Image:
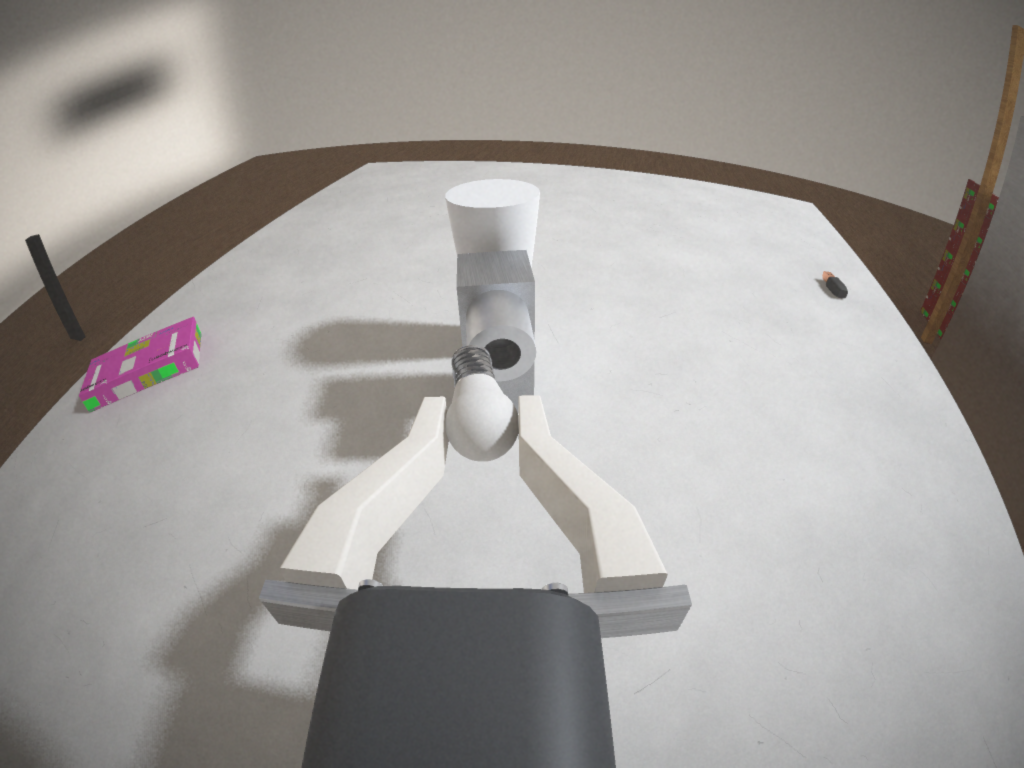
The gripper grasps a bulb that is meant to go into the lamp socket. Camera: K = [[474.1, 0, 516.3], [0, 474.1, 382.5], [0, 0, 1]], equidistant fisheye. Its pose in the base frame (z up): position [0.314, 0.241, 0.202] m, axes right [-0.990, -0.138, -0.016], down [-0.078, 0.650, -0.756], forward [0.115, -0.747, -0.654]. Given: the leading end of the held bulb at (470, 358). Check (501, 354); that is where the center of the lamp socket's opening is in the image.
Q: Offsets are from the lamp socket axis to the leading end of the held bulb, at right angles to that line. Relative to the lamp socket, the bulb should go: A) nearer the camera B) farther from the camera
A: B
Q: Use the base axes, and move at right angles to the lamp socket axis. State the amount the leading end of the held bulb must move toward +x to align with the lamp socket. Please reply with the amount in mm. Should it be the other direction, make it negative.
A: -10.8
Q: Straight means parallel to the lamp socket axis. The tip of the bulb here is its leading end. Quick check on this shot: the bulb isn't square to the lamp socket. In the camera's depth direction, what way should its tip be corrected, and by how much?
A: Away from the camera, 8°
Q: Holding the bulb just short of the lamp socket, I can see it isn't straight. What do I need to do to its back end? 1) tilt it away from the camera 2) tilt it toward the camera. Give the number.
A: 2
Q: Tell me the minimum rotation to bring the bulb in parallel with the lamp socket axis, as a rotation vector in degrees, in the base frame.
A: [8, 2, -5]
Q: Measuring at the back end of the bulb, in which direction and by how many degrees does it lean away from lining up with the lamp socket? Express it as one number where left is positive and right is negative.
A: -5°
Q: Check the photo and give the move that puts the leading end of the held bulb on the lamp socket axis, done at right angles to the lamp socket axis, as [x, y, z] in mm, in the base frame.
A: [-10.8, -2.6, -6.5]
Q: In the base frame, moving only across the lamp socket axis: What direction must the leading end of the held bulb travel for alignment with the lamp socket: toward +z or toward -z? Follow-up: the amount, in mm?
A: 6.5 mm -z
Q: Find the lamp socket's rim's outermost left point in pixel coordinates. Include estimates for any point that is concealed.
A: (482, 356)
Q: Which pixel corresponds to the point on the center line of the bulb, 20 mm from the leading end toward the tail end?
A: (478, 402)
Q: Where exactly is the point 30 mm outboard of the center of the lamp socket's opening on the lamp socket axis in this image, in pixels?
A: (507, 410)
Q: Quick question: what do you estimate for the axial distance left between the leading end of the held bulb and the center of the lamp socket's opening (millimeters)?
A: 9.3
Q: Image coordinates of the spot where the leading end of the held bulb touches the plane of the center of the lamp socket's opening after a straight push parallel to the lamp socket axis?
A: (470, 342)
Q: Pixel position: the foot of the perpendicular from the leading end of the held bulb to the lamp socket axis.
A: (503, 370)
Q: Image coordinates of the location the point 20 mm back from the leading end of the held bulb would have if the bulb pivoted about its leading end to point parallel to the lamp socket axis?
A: (471, 397)
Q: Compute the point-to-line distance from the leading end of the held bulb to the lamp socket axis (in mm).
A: 12.9
